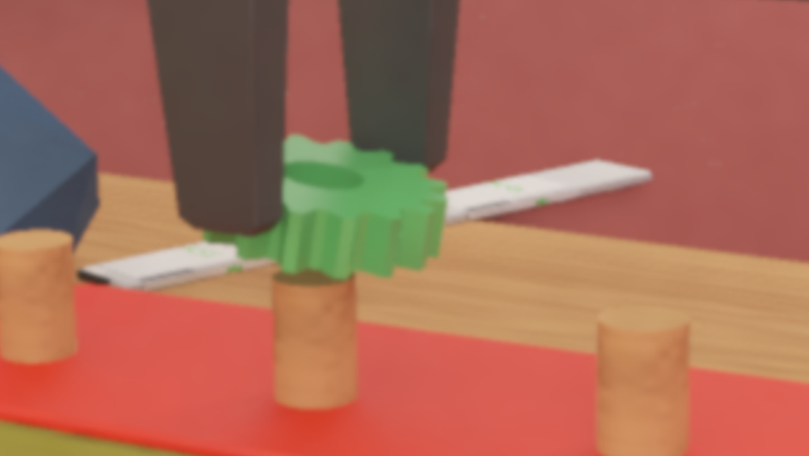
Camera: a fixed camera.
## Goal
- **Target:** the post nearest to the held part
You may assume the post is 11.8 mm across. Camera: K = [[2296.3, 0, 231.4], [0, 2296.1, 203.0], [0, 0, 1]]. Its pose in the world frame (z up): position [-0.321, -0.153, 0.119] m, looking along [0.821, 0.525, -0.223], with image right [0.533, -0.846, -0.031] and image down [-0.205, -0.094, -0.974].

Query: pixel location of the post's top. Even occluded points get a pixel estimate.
[313, 275]
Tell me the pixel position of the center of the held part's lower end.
[313, 232]
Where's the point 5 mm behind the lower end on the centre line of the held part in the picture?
[318, 198]
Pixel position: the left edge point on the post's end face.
[271, 276]
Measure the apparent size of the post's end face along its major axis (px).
84 px
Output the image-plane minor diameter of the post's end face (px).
21 px
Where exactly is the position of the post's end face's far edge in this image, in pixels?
[313, 265]
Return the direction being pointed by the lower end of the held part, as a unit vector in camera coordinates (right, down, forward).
[-0.13, 0.94, 0.32]
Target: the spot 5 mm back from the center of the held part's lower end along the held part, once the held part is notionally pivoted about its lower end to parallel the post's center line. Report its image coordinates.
[312, 197]
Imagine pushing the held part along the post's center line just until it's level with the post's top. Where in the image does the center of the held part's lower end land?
[314, 269]
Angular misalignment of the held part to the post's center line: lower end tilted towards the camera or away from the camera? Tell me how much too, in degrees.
Away, 5.4°
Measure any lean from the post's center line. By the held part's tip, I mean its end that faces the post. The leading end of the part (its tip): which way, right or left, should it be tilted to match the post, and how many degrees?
Right, 9.1°
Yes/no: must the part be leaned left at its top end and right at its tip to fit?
yes
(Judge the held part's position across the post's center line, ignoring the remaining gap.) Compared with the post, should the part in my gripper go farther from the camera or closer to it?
It should go closer to the camera.
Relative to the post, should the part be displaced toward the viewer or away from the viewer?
Toward the viewer
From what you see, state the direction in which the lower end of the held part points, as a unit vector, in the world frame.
[0.00, 0.18, -0.98]
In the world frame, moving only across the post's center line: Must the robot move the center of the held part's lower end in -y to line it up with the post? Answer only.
Yes
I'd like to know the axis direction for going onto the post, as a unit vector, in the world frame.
[0.00, 0.00, -1.00]
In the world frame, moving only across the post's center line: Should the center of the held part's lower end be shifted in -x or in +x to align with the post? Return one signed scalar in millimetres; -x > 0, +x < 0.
2.9
